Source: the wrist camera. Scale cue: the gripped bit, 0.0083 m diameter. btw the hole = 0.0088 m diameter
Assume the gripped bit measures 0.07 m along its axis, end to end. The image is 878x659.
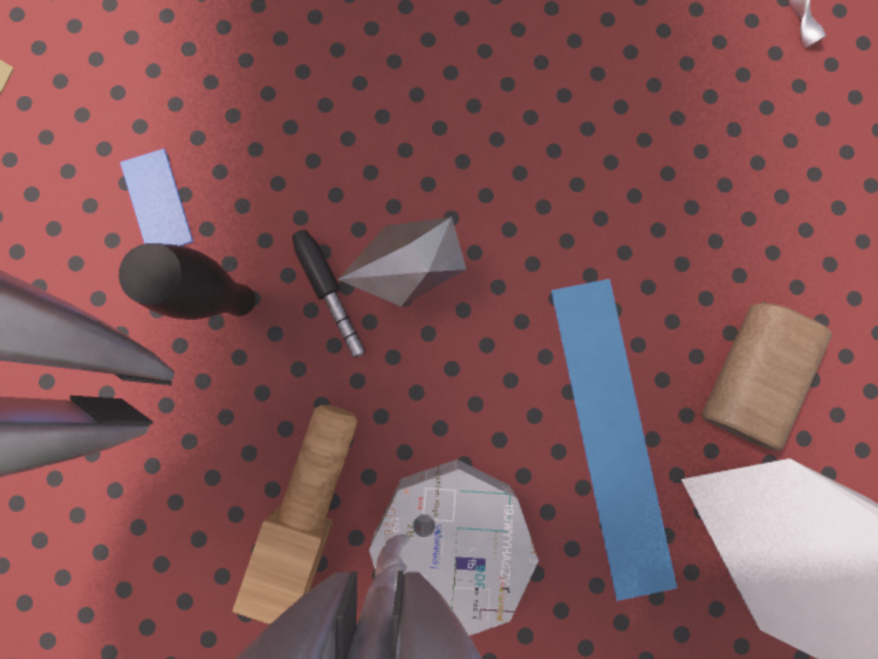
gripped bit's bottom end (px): (397, 541)
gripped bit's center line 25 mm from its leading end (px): (389, 577)
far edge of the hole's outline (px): (422, 537)
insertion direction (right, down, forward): [-0.01, 0.06, 1.00]
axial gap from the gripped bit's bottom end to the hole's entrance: 45 mm
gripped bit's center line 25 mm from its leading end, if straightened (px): (389, 580)
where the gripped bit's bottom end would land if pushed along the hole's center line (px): (405, 497)
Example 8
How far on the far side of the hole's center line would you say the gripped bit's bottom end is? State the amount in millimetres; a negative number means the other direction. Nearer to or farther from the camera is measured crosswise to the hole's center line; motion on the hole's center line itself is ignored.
-10
